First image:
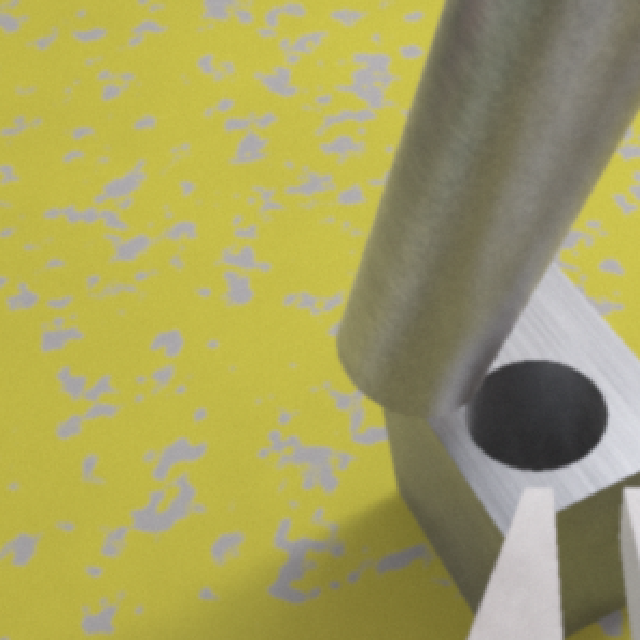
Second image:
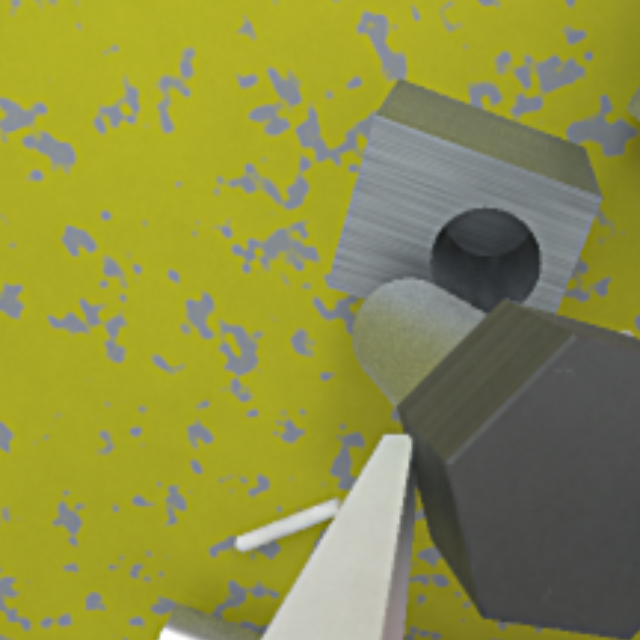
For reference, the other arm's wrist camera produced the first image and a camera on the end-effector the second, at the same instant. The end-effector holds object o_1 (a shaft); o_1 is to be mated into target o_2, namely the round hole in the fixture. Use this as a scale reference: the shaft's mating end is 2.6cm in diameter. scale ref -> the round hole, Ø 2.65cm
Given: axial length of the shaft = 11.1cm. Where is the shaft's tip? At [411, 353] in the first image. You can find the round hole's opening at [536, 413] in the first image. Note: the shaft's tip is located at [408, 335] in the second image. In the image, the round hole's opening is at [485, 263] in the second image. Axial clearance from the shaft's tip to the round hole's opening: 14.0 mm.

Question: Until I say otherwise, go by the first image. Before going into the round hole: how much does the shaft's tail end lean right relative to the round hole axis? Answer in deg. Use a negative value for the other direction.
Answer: 20.4
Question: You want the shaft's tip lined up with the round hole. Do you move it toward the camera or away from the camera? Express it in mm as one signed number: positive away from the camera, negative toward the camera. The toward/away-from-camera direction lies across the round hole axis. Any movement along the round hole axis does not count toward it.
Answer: -3.3
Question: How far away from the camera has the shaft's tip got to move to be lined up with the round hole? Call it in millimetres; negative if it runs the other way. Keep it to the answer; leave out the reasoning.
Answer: -3.3
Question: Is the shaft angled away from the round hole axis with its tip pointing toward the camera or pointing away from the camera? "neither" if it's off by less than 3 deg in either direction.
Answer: Away
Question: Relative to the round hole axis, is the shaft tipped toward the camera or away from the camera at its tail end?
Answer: Toward
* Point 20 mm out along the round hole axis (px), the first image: [538, 337]
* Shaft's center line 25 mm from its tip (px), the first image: [455, 256]
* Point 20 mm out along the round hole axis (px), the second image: [484, 291]
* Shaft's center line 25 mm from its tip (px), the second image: [435, 357]
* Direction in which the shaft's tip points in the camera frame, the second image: [-0.31, -0.29, 0.91]
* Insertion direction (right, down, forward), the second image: [0.01, -0.47, 0.88]
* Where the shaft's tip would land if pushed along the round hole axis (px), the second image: [413, 313]
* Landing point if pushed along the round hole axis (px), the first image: [418, 405]
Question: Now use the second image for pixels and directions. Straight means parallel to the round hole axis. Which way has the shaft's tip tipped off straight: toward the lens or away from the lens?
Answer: Away from the lens, by 13.6°.
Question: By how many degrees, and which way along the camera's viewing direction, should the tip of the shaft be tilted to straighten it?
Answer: 13.6° toward the camera
